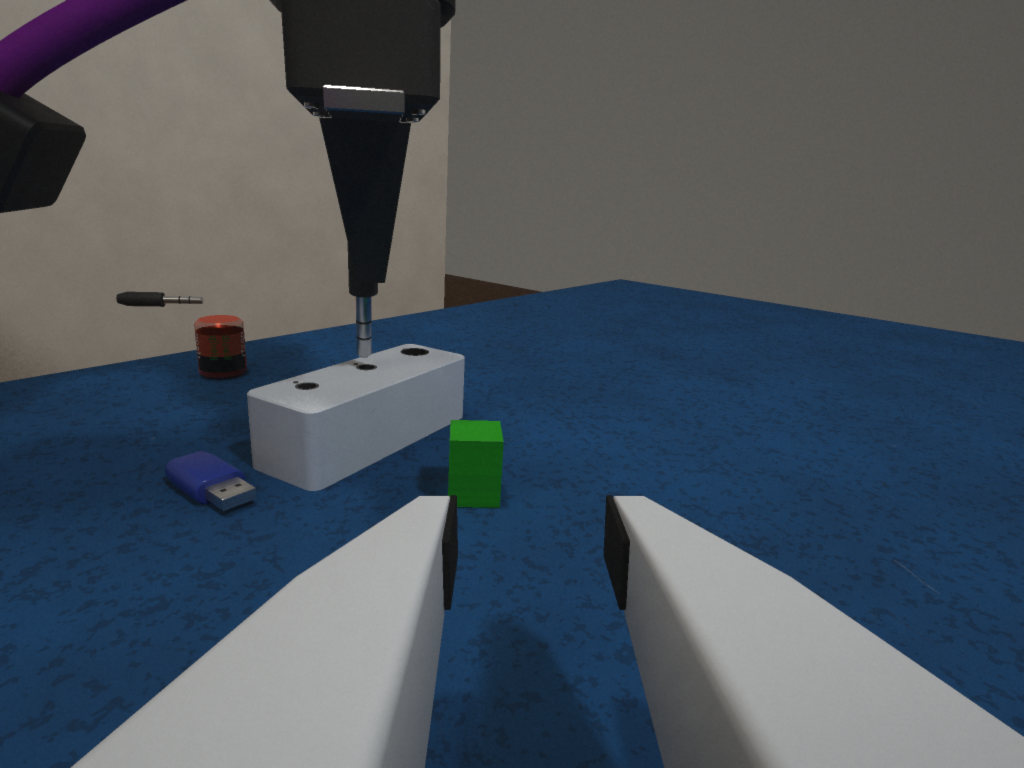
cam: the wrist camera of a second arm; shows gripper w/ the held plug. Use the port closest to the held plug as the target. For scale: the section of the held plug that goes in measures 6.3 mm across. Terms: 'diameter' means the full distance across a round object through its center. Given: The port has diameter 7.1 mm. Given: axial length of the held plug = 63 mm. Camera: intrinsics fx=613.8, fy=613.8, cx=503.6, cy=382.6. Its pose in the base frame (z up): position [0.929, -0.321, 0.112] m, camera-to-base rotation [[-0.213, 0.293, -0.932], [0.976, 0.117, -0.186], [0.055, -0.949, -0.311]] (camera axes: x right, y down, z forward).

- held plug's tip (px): [364, 355]
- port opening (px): [366, 367]
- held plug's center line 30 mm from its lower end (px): [363, 291]
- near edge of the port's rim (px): [366, 369]
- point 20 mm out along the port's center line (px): [365, 322]
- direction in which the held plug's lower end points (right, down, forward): [-0.11, 0.85, 0.52]
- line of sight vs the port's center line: 73 degrees
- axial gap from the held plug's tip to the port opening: 5.5 mm
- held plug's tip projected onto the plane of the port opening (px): [364, 367]
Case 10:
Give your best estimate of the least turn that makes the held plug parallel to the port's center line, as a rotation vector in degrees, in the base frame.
[6, -12, 0]
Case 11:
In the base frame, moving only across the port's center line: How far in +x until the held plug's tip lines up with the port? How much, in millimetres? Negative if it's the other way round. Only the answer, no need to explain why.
-0.3
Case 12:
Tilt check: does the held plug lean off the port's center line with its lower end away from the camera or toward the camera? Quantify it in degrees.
away, 14 degrees
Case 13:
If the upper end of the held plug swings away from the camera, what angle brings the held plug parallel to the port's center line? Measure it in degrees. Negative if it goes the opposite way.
14
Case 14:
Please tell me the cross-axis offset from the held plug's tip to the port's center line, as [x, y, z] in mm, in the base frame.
[-0.3, 0.8, 0.0]
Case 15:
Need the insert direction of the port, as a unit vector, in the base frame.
[0.00, 0.00, -1.00]
